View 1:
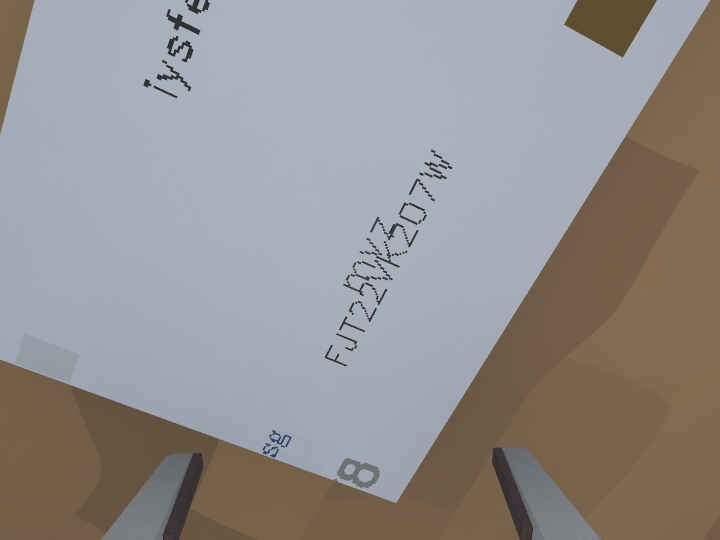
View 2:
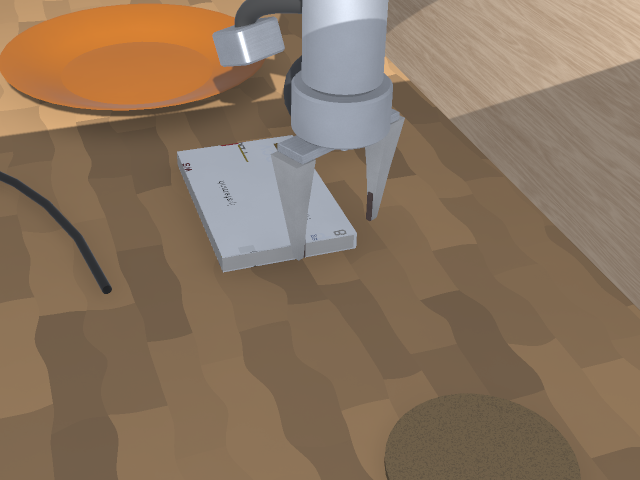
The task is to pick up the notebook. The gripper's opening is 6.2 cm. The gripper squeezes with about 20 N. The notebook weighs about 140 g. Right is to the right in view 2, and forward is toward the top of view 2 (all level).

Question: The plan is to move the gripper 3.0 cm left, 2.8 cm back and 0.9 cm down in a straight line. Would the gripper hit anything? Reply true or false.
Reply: true
